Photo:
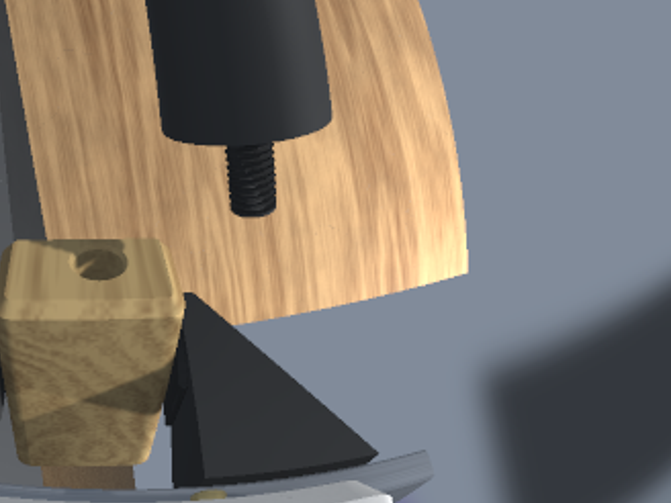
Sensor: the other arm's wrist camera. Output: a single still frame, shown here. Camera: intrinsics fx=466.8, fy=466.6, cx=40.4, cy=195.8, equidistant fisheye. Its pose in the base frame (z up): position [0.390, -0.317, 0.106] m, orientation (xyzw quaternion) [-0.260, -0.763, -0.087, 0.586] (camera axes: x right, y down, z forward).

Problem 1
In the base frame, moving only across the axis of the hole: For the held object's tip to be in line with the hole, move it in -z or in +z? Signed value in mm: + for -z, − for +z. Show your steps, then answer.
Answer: Move right ≈ -25.2 mm, along [0.13, 0.25, 0.96]
Move away from the camera ≈ -0.5 mm, along [-0.99, 0.03, 0.13]
z: -25.2 × 0.96 + -0.5 × 0.13 = -24.3 mm
Final answer: 24.3
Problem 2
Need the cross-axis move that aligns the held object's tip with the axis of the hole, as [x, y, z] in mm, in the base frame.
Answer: [-2.8, -6.4, -24.3]
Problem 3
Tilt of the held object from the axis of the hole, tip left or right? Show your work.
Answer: Tip at [253, 208]
30 mm back along its center line: [232, 16]
If it were straight, that would be at [281, 18]
The difference has a component of 45.5 px left
At about 6.93 px/mm, that's 45.5 / 6.93 = 6.6 mm
Its tail end leans asin(6.6 / 30) = 13° that way, so its tip points right
Final answer: Right
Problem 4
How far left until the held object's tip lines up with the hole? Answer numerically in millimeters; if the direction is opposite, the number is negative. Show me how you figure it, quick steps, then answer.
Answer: Tip at [253, 208], hole at [98, 261]
Gap along the axis ≈ 14.5 mm
Pushed straight in, it lands at [237, 278]
Its miss has a component of 140.5 px right
Scale that way ≈ 5.57 px/mm
Offset = 140.5 / 5.57 = 25.2 mm
Final answer: 25.2
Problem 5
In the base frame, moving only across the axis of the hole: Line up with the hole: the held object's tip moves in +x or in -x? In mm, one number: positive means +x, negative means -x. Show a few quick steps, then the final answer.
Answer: Move right ≈ -25.2 mm, along [0.13, 0.25, 0.96]
Move away from the camera ≈ -0.5 mm, along [-0.99, 0.03, 0.13]
x: -25.2 × 0.13 + -0.5 × -0.99 = -2.8 mm
Final answer: -2.8
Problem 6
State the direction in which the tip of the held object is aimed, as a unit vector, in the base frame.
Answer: [0.13, 0.99, -0.05]
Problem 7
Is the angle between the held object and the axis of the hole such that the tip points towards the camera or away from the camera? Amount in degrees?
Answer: Towards, 6°
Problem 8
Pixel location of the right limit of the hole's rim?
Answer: [123, 265]
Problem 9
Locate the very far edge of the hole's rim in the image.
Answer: [103, 246]
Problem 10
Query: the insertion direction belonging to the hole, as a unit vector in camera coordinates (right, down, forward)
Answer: [0.05, 0.87, 0.50]
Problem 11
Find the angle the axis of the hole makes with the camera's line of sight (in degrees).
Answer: 52°
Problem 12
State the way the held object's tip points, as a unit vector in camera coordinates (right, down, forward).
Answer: [0.22, 0.92, 0.34]
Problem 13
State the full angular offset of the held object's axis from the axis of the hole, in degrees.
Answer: 14°
